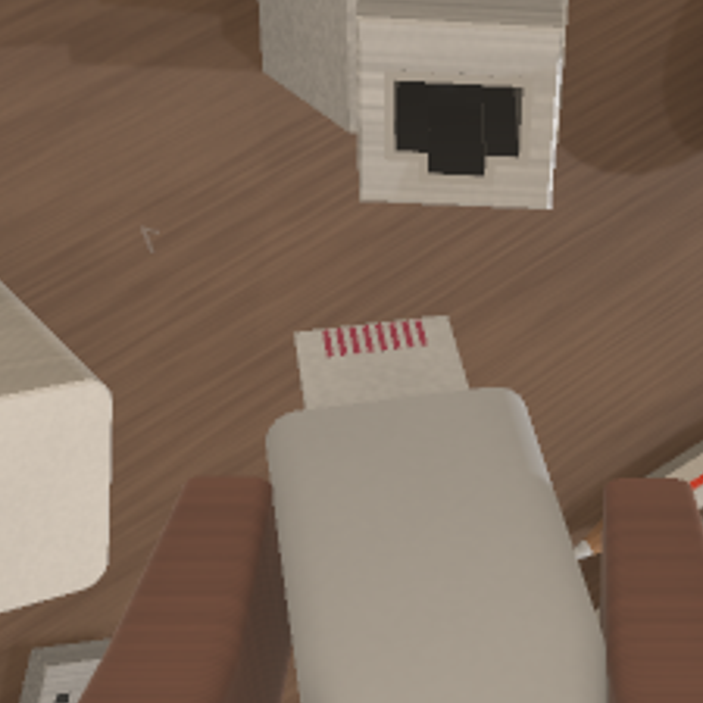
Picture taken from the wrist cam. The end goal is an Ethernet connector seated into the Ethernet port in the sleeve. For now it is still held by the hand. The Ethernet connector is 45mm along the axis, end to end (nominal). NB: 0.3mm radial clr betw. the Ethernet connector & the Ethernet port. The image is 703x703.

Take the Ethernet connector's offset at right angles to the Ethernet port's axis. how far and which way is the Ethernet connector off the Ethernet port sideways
7 mm left
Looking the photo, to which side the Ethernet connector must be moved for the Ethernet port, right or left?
Right
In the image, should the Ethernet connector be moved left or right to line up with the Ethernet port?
Right
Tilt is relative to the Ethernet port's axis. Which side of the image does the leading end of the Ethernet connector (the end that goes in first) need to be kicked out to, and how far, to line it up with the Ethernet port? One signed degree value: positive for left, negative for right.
-9°
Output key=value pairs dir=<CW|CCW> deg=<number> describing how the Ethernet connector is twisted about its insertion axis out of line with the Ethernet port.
dir=CCW deg=4
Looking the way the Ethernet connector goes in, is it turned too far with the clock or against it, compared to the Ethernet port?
Against it
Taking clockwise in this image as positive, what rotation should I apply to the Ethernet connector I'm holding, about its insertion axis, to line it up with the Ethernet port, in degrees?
+4°
